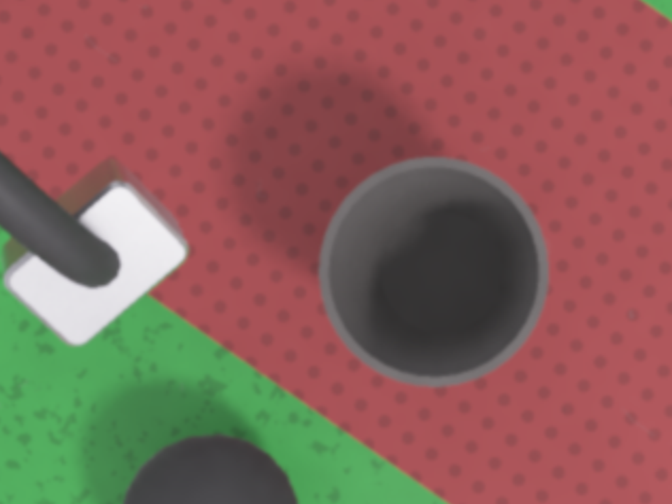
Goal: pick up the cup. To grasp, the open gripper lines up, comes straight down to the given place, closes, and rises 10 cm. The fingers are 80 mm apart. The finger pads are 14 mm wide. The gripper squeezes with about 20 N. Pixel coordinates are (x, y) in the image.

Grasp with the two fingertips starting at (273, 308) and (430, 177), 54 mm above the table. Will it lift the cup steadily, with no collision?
No.
